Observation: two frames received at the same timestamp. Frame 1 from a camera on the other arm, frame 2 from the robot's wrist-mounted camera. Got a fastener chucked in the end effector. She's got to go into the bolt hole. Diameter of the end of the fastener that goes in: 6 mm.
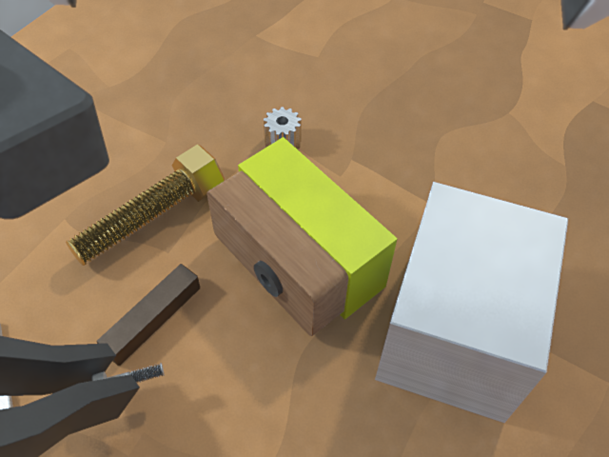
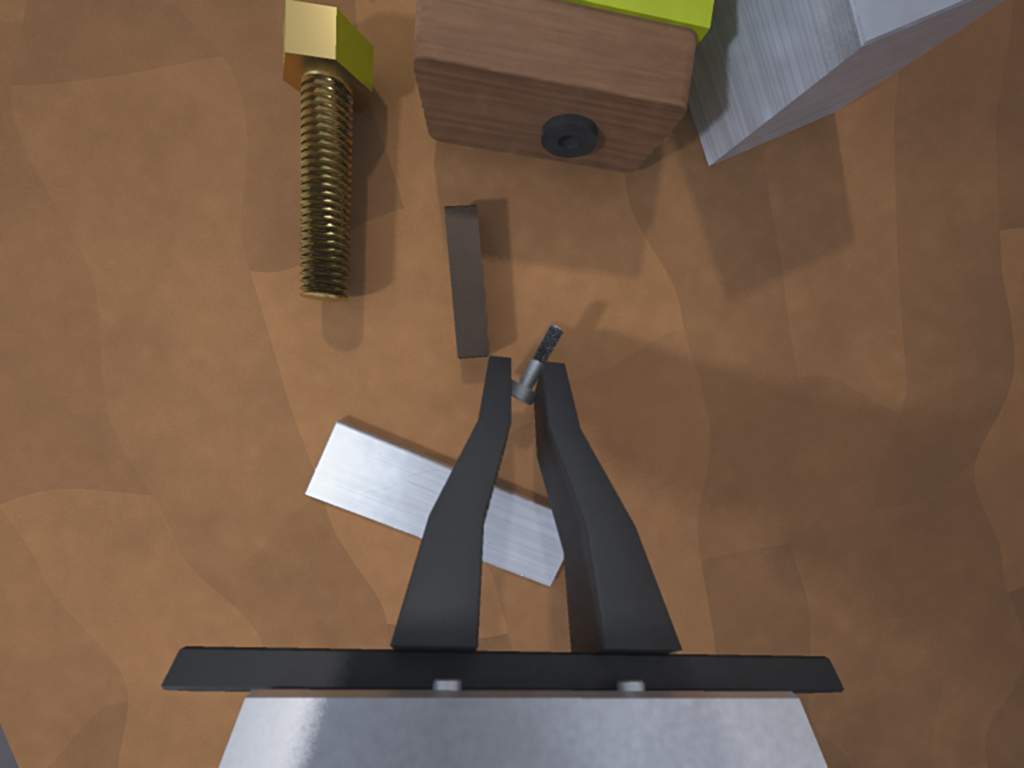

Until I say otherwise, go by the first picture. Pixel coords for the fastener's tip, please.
(162, 369)
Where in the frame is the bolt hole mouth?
(265, 280)
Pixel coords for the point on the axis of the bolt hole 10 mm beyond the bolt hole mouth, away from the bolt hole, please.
(248, 292)
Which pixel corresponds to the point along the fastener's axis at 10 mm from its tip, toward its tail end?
(140, 375)
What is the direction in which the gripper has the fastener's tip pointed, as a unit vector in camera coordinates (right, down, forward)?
[0.95, -0.24, 0.19]
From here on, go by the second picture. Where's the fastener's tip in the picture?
(557, 327)
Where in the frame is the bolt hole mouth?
(568, 142)
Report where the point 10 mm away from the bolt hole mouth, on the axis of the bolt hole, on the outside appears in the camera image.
(565, 173)
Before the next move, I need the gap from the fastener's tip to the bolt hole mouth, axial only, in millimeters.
61.1
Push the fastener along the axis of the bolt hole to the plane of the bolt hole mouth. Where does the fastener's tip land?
(578, 149)
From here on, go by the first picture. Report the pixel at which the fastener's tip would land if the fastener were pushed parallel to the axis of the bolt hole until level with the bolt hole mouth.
(271, 290)
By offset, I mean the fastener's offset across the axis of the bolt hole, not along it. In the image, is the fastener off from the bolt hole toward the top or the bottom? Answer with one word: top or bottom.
bottom
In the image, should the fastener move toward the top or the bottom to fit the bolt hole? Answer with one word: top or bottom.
top
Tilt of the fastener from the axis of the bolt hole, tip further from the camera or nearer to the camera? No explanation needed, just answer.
nearer
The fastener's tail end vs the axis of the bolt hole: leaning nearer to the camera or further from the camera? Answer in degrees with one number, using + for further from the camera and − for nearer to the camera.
10
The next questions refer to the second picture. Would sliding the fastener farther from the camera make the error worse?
Yes
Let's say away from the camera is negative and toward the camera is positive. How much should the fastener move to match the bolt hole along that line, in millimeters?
+4.0 mm
